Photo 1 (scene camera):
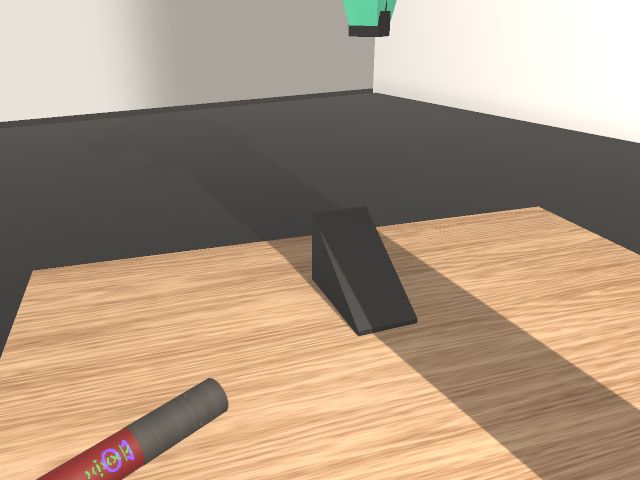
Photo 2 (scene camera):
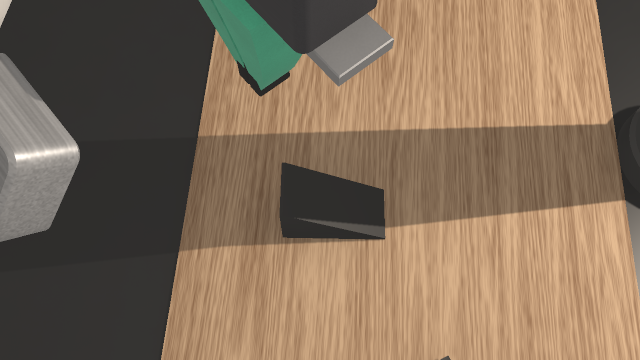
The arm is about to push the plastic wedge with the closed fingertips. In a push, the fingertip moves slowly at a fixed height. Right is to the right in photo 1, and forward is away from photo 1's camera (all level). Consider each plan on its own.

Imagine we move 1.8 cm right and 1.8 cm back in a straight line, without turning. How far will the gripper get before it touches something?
All the way

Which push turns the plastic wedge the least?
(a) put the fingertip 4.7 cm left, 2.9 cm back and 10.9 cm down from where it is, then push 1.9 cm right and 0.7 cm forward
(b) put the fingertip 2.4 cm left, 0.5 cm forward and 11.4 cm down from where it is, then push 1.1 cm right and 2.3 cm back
(b)

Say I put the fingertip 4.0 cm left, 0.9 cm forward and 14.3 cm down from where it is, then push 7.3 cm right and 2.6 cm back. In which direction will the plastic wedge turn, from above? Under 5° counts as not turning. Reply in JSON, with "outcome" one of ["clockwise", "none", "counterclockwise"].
{"outcome": "clockwise"}

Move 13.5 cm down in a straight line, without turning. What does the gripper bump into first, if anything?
The plastic wedge

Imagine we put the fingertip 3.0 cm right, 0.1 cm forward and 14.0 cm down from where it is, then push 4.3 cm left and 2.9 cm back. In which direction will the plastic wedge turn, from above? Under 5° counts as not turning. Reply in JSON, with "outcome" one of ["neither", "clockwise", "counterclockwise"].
{"outcome": "counterclockwise"}

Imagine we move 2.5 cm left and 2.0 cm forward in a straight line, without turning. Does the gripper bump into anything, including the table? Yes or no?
No

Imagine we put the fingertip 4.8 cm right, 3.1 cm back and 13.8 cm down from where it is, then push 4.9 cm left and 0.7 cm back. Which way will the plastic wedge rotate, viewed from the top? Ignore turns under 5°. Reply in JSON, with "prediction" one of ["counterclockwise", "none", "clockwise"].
{"prediction": "clockwise"}

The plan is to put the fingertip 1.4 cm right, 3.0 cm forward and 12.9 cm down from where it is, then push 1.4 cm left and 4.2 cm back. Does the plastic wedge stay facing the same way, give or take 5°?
Yes

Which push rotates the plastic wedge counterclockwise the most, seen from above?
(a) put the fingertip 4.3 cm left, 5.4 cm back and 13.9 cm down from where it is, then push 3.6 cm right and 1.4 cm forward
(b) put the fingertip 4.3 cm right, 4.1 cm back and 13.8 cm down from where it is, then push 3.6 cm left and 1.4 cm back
(a)
